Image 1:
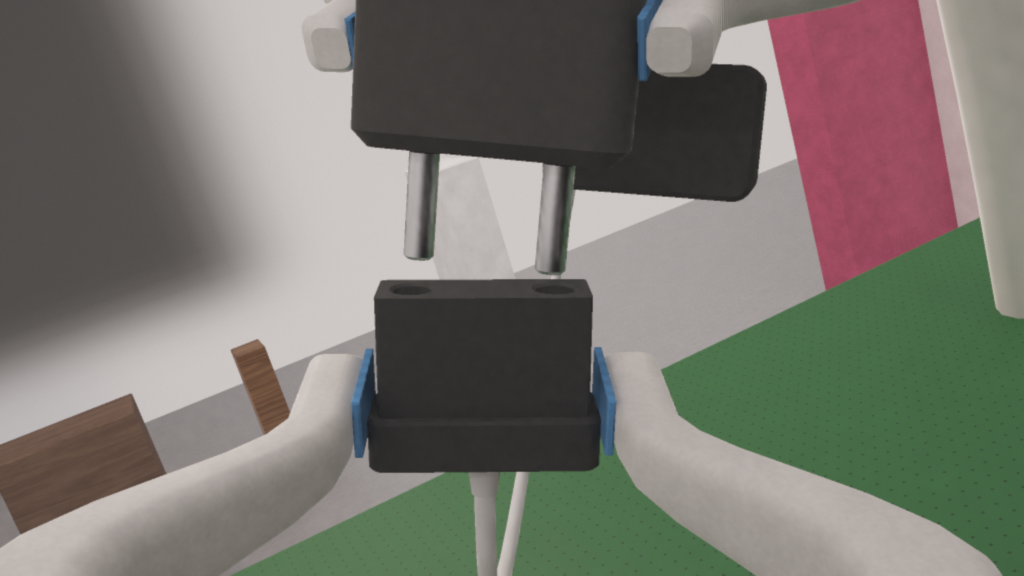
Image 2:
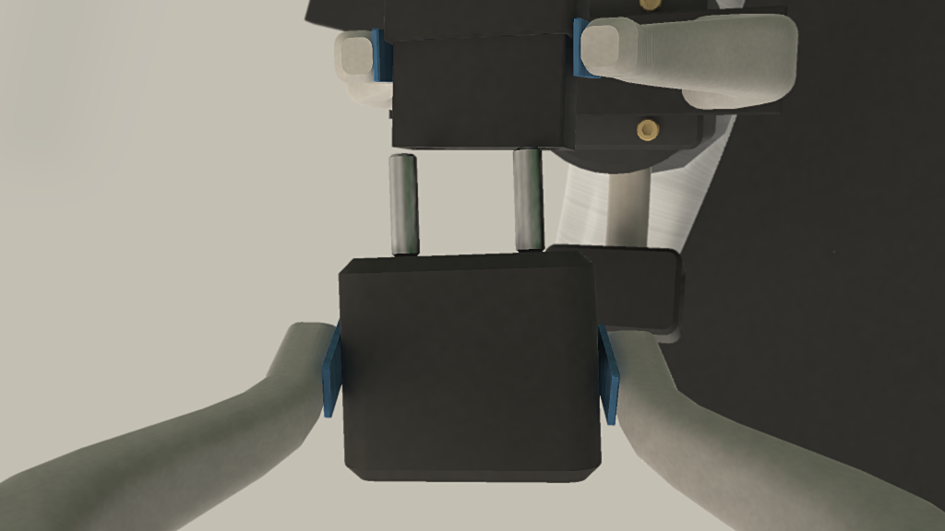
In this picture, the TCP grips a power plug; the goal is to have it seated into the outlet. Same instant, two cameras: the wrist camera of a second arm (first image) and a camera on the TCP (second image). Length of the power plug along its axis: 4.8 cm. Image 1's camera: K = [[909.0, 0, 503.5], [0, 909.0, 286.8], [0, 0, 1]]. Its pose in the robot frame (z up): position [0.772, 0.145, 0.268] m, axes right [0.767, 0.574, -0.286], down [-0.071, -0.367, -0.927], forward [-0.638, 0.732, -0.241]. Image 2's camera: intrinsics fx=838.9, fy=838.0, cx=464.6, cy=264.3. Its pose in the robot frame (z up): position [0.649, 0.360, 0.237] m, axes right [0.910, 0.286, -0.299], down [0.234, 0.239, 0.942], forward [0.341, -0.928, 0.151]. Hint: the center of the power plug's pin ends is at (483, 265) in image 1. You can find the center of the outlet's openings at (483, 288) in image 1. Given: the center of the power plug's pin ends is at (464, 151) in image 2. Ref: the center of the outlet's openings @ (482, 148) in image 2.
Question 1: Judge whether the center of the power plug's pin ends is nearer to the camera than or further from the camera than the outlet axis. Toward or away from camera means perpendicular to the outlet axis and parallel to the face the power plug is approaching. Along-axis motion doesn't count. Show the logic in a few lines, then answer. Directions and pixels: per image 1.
Image 1: tip at (483, 265), outlet at (483, 288)
Image 2: tip at (464, 151), outlet at (482, 148)
Let g be the gap along the axis, d the offset away from image 1's camera, and s the offset to the right in image 1
s ≈ 0.0 mm
In image 1 it looks 3.2 mm out along the axis: 0.96 g + 0.27 d = 3.2
In image 2 it looks 0.5 mm out along the axis: 1.0 g - 0.05 d - 0.02 s = 0.5
Solving: g = 0.9 mm, d = 8.6 mm
So: Further
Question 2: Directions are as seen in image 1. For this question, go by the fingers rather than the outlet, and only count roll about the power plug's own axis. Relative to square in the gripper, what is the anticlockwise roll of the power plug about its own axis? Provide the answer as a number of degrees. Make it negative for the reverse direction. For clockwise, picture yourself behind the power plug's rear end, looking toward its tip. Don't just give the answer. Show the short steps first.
Across its tip, its midline runs from (404, 256) to (564, 274)
Square in the fingers, that would run from (408, 255) to (562, 276)
So it's rolled about 8° anticlockwise
So: 8
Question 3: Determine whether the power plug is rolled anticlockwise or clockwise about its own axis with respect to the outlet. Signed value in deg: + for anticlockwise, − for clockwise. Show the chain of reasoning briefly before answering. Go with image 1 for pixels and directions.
Across its tip, its midline runs from (404, 256) to (564, 274)
Matched to the outlet, that would run from (401, 259) to (564, 271)
So it's rolled about 11° clockwise
So: -11
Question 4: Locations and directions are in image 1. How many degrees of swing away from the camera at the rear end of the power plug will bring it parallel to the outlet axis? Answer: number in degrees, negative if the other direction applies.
-3
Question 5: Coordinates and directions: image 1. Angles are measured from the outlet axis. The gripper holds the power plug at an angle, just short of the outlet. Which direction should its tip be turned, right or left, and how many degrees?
Right, 4 degrees
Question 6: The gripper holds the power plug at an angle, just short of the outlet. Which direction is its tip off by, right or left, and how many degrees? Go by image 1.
Left, 4 degrees
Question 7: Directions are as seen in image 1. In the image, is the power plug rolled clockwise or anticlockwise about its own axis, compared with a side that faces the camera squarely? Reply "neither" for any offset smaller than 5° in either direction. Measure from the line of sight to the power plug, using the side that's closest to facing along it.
Clockwise
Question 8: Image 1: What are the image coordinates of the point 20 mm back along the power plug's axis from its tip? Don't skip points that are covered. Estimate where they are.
(494, 122)
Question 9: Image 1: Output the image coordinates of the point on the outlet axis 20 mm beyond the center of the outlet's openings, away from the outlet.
(482, 136)
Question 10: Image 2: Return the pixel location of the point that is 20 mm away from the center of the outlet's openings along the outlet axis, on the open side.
(479, 272)
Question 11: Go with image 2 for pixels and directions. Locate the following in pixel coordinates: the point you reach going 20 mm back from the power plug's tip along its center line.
(468, 283)
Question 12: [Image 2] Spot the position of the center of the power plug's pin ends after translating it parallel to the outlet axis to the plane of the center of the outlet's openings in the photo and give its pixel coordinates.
(464, 145)
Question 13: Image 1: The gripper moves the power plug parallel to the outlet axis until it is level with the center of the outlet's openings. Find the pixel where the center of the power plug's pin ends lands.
(483, 271)
